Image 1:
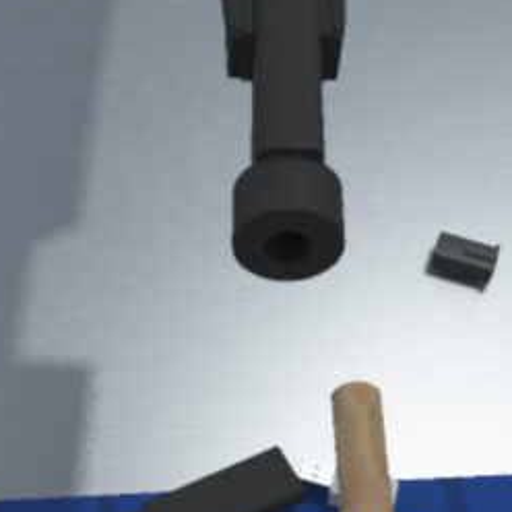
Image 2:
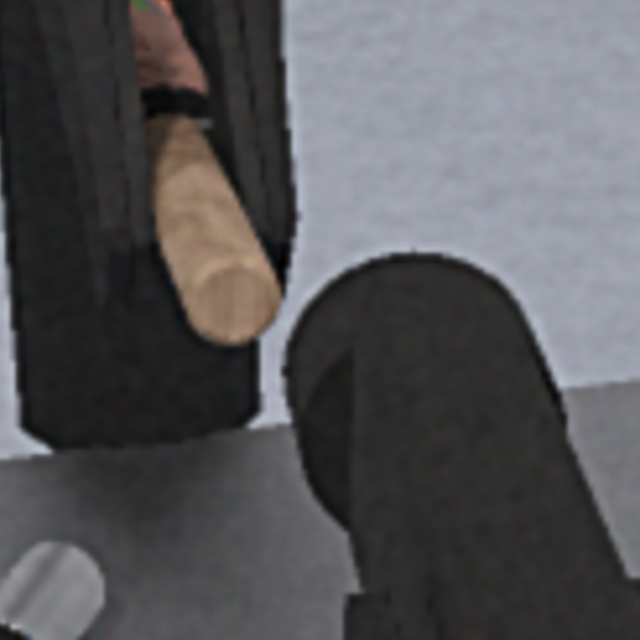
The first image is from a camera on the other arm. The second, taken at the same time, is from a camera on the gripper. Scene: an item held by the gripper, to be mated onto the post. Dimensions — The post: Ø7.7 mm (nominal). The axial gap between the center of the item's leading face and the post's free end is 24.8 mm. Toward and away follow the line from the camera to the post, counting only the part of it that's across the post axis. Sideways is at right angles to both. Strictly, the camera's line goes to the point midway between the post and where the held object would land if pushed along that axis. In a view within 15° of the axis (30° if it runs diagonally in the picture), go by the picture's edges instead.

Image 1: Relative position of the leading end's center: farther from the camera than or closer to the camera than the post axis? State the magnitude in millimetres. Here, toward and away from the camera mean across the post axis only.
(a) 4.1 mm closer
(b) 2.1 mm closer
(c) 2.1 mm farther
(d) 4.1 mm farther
a
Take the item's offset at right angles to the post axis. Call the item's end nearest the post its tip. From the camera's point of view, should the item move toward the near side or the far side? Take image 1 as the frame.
Toward the far side.
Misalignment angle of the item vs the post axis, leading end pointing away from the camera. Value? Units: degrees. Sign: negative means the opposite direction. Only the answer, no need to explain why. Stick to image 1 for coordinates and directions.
-6
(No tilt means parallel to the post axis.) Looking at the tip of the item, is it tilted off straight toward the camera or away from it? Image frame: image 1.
Toward
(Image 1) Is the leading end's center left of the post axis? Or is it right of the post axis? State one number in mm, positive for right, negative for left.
-8.7
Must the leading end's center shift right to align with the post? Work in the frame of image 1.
Yes
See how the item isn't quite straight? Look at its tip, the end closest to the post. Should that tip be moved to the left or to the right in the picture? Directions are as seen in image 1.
Right
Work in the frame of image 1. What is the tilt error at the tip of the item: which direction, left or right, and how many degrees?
Left, 2°
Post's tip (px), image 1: (355, 390)
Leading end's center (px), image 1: (288, 247)
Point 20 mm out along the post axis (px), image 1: (345, 281)
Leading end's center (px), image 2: (408, 366)
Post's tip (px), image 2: (235, 303)
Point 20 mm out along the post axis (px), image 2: (271, 385)
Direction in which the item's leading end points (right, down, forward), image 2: [0.00, -0.37, 0.93]
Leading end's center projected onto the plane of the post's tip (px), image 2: (349, 265)
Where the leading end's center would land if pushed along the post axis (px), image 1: (297, 382)
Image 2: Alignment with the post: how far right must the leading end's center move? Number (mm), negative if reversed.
-9.5
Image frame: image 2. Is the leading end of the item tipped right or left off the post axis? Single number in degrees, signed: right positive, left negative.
5
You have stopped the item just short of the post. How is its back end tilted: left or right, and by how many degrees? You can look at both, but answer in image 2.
Left, 5°
